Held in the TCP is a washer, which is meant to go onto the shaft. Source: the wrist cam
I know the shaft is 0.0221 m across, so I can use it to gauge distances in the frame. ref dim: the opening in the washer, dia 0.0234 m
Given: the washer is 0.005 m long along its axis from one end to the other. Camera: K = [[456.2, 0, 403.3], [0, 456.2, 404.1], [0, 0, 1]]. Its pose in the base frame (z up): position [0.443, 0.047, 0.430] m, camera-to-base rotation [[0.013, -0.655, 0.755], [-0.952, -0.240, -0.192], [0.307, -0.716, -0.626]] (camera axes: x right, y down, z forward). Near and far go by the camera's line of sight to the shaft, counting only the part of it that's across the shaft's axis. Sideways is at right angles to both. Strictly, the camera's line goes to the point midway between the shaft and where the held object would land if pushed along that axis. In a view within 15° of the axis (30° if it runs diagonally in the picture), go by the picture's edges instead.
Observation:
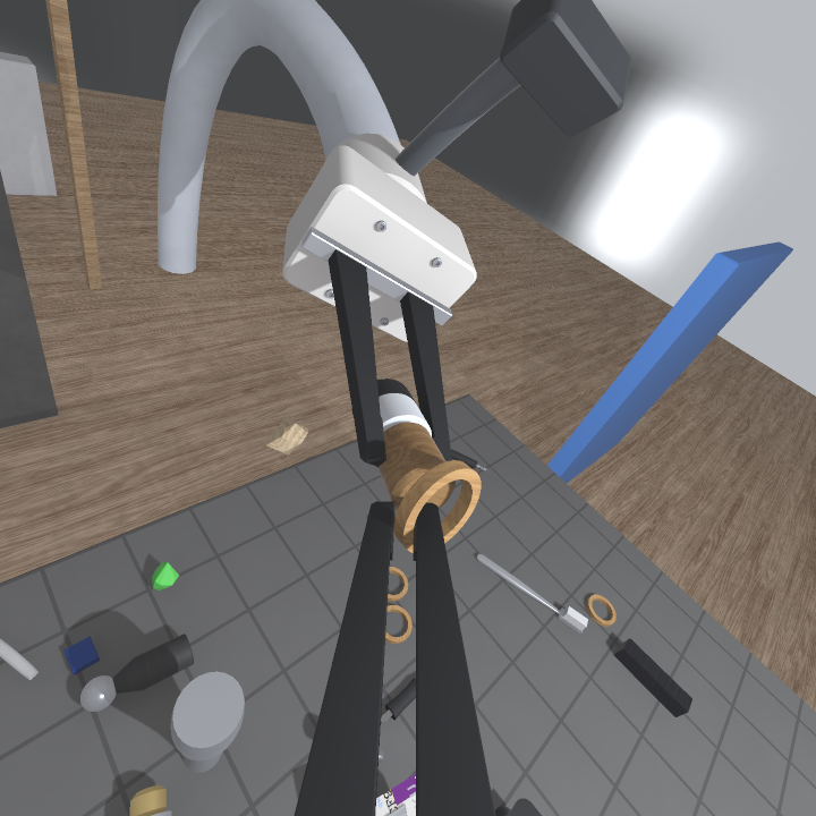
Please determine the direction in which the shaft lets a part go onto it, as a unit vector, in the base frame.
[0.94, 0.27, -0.20]
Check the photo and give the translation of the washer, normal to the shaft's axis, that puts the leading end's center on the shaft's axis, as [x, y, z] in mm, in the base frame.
[-0.4, -0.5, -2.5]
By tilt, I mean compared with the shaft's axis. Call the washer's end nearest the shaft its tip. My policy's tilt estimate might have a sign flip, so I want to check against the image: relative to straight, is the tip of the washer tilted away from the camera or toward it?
The tip is tilted toward the camera.
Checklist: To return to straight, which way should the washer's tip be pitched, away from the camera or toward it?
The tip should be pitched 7° away from the camera.
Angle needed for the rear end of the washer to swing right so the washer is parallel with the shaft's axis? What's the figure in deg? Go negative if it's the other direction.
-18
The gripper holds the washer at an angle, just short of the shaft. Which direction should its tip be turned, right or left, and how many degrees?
Right, 18 degrees
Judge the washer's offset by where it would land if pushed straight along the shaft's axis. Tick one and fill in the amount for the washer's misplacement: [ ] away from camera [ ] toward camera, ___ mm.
Toward camera, 2.3 mm
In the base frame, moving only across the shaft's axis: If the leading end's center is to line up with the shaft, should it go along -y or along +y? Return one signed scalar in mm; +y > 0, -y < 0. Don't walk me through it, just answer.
-0.5
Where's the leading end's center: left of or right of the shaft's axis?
right
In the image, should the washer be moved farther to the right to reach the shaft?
No
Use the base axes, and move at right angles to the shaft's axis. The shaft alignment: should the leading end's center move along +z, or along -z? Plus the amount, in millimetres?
2.5 mm -z
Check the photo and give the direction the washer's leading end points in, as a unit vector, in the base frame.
[0.78, 0.56, -0.27]
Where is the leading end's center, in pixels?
[433, 502]
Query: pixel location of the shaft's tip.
[426, 495]
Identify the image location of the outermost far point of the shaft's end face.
[434, 511]
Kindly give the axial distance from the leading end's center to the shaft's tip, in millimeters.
6.0
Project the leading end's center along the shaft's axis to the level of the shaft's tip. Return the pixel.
[427, 489]
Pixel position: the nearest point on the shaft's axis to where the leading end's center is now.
[432, 508]
